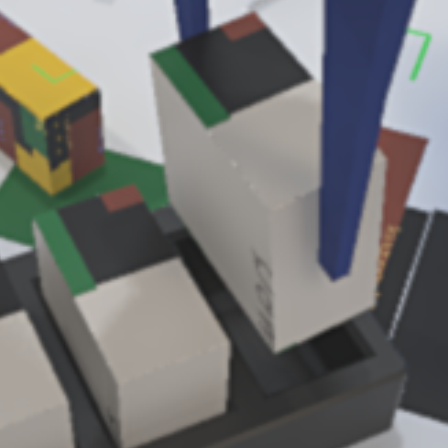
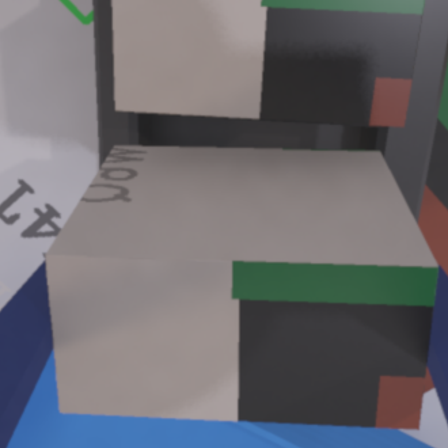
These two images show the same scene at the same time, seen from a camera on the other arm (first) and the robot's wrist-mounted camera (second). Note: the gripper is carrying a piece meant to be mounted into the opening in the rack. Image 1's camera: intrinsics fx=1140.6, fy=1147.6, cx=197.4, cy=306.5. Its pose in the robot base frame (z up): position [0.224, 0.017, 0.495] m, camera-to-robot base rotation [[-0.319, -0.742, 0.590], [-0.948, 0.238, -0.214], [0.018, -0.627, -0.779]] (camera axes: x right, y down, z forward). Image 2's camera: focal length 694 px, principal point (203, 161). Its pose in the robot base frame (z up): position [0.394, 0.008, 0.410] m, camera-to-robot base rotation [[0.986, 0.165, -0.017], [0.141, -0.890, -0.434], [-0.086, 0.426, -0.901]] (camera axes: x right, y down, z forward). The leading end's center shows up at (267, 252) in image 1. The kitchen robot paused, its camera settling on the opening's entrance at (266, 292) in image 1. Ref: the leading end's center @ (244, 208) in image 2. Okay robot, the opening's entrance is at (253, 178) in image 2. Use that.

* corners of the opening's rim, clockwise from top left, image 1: (173, 236), (265, 205), (366, 352), (267, 391)
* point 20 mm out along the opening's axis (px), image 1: (271, 242)
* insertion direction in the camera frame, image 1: [-0.02, 0.63, 0.78]
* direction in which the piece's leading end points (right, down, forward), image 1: [0.08, 0.60, 0.80]
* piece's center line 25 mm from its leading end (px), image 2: (241, 261)
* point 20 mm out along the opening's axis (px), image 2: (250, 219)
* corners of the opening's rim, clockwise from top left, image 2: (136, 116), (379, 130), (363, 237), (138, 221)
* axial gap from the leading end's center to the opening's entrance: 18.8 mm
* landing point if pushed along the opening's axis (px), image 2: (246, 171)
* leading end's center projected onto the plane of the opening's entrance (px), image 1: (263, 298)
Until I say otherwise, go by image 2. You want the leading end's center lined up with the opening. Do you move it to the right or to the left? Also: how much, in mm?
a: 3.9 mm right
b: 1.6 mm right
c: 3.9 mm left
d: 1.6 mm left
b
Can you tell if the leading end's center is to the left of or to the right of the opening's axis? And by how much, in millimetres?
1.6 mm left
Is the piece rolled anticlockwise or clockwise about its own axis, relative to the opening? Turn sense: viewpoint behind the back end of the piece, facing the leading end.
anticlockwise
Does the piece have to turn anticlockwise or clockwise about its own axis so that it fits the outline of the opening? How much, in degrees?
2° clockwise
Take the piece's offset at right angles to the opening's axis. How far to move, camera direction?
1.8 mm away from the camera.
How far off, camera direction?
1.8 mm too close to the camera.
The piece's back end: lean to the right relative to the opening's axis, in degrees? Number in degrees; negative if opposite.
0
